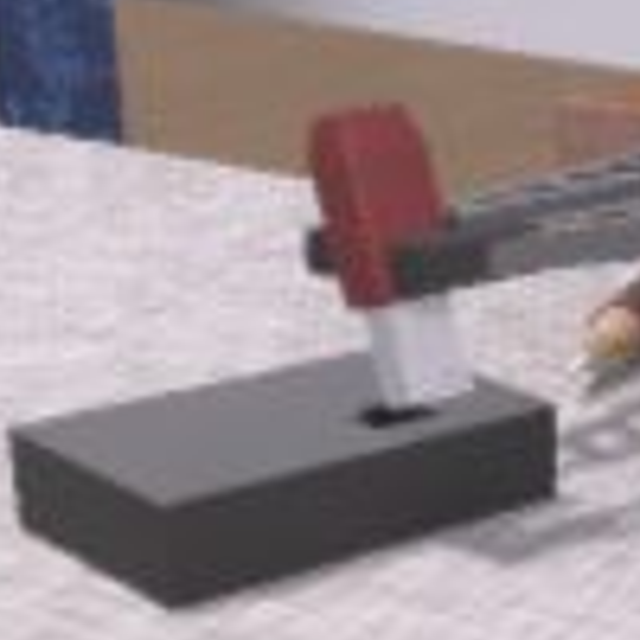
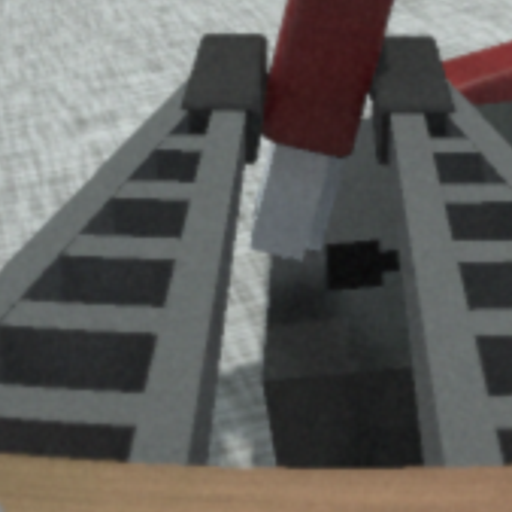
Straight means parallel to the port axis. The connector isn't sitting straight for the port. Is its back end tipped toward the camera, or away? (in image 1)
Away

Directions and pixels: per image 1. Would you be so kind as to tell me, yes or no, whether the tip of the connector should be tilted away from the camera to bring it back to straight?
Yes

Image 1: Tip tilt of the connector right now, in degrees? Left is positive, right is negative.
-13°

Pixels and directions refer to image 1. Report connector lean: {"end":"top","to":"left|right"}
{"end":"top","to":"left"}

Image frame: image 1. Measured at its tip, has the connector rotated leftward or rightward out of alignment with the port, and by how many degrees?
Rightward, 13°

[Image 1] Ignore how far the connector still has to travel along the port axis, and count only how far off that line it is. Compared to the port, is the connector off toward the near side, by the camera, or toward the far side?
Toward the near side, 7.4 mm.

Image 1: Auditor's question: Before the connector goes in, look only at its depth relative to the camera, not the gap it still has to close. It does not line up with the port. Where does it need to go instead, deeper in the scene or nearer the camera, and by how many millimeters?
Deeper in the scene, 7.4 mm

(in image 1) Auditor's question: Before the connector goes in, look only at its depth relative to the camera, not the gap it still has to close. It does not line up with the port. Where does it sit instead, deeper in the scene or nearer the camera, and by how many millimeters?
Nearer the camera, 7.4 mm

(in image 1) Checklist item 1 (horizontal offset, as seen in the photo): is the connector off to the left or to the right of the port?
Right
